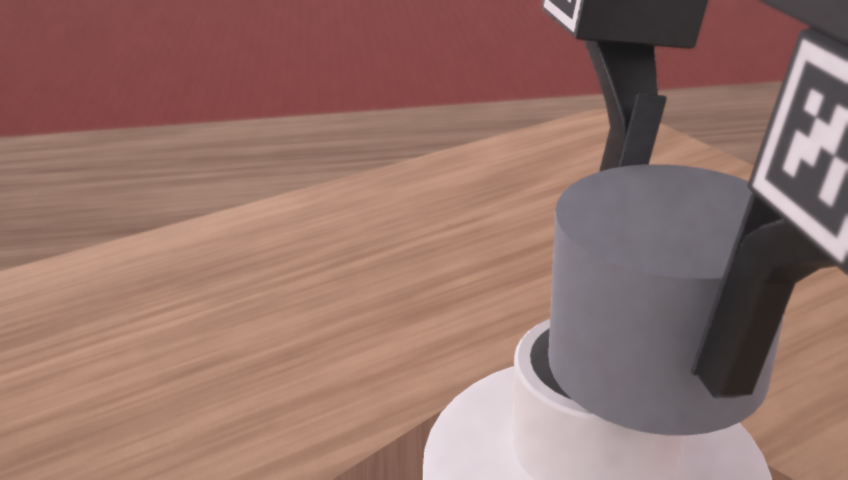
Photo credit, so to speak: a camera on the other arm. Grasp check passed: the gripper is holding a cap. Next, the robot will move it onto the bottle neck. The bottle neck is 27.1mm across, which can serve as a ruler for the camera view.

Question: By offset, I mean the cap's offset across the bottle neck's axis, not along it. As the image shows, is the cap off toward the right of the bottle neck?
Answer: Yes

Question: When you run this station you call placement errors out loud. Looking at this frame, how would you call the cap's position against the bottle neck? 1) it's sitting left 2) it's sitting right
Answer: 2

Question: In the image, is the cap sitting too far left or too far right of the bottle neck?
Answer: Right
